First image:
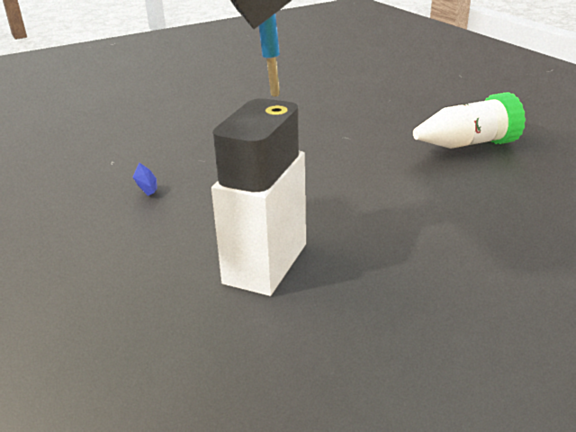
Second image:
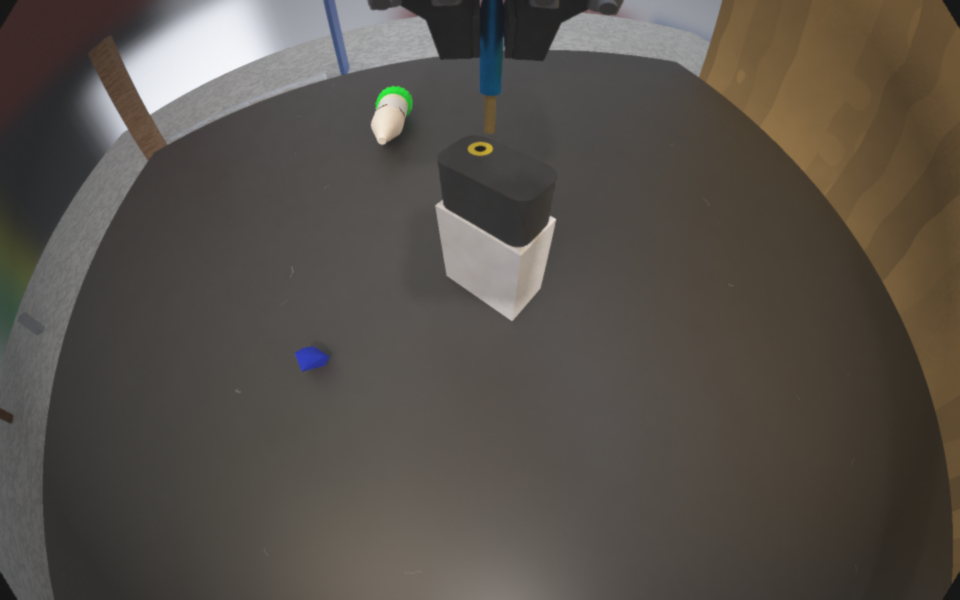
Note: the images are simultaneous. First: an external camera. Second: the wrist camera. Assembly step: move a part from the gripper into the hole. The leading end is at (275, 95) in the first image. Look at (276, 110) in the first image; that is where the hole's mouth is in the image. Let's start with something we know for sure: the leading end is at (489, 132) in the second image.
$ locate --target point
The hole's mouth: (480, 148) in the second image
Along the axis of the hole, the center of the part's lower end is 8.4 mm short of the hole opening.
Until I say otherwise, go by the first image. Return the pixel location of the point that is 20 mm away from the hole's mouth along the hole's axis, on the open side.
(274, 66)
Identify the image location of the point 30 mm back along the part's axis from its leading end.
(267, 26)
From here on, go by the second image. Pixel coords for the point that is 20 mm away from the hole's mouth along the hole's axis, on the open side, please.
(479, 104)
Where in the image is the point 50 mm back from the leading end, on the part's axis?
(492, 3)
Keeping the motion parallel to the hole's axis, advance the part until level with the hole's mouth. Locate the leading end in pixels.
(489, 150)
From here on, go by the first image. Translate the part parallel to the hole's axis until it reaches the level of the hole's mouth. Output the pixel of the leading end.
(276, 113)
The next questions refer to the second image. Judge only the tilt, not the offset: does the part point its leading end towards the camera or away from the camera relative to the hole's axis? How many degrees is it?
Away, 4 deg
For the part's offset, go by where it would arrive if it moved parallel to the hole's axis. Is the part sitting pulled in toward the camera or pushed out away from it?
Pulled in toward the camera, 1.1 mm.
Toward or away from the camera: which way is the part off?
Toward the camera
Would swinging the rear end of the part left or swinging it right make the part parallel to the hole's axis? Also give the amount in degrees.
Left, 1 deg
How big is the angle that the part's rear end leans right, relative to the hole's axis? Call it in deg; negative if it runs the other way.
+1
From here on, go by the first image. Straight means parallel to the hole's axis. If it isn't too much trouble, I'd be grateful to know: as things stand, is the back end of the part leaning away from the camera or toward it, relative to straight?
Toward
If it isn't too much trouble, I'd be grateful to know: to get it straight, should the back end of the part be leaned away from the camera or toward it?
Away
